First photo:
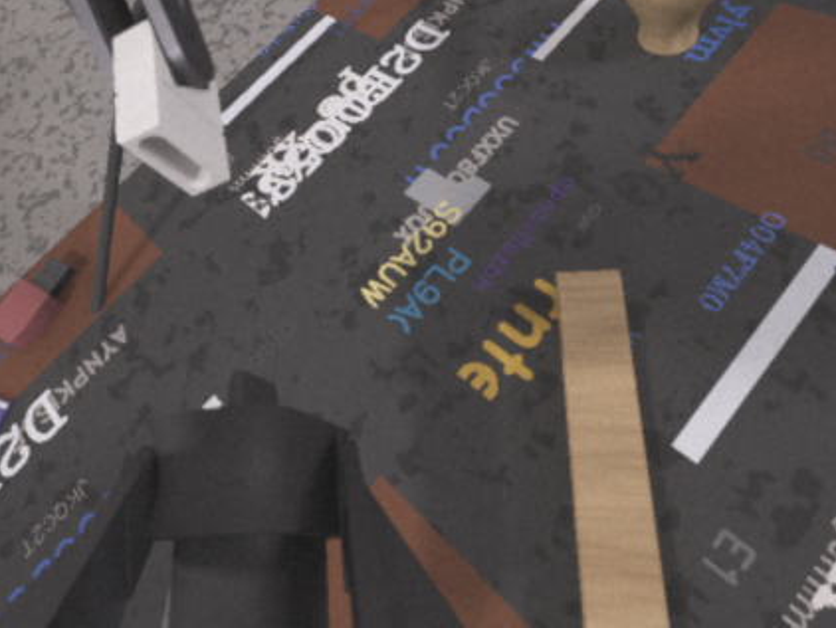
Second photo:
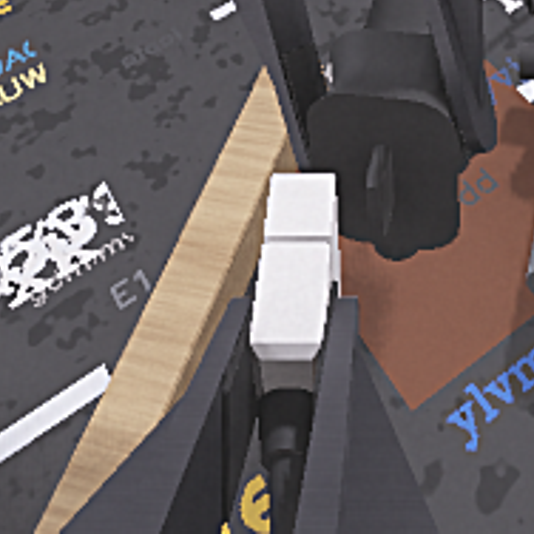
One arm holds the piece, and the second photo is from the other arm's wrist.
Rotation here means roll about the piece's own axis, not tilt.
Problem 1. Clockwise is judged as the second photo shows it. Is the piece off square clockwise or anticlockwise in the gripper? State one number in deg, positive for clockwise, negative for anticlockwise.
23
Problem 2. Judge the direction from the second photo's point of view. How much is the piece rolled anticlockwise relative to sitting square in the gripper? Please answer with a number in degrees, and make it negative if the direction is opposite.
-23
